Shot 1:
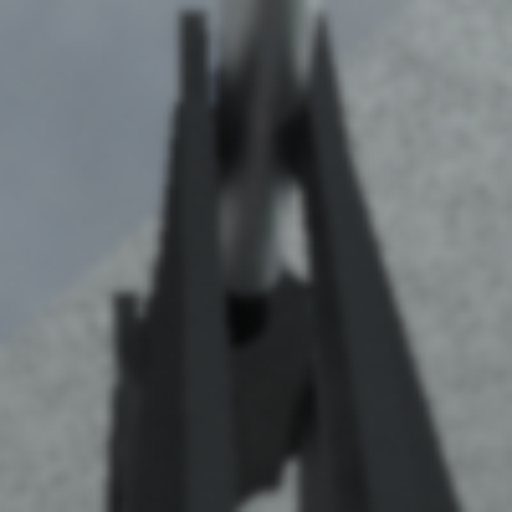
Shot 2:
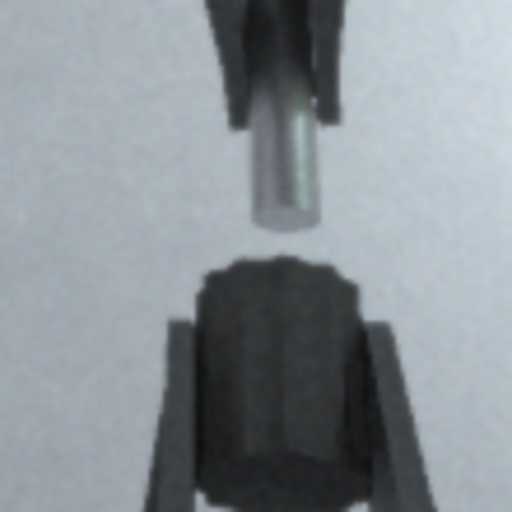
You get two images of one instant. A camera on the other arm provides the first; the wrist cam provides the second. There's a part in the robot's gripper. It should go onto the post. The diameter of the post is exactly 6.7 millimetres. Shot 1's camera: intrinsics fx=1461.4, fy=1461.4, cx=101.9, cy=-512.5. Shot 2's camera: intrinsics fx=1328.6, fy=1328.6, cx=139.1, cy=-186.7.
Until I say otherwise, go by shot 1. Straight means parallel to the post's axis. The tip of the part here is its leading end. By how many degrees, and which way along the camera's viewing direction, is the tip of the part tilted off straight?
11° away from the camera

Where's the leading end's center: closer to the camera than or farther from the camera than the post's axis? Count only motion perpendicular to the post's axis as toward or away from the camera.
Closer

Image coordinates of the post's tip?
(244,252)

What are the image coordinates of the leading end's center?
(229,308)

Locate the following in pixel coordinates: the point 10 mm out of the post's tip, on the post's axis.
(238,306)

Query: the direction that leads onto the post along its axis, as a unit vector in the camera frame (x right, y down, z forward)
[-0.01, -0.79, -0.61]

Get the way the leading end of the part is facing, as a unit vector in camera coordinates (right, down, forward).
[0.01, -0.89, -0.45]

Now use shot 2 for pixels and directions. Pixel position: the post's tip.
(286,220)

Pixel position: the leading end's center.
(278,296)

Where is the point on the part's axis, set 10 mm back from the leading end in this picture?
(280,409)

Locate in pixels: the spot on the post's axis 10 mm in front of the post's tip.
(291,330)

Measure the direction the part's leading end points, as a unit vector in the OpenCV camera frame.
[0.06, -0.68, 0.73]

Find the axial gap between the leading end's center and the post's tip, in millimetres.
7.3

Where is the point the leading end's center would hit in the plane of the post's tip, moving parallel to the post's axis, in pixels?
(274,215)

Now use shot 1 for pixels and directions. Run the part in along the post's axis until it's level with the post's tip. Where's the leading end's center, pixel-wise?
(232,268)

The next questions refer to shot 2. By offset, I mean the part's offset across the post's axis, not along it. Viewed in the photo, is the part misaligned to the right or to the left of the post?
Left

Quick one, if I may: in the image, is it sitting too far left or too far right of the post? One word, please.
left

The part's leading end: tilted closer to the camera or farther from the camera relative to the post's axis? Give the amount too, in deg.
11° farther
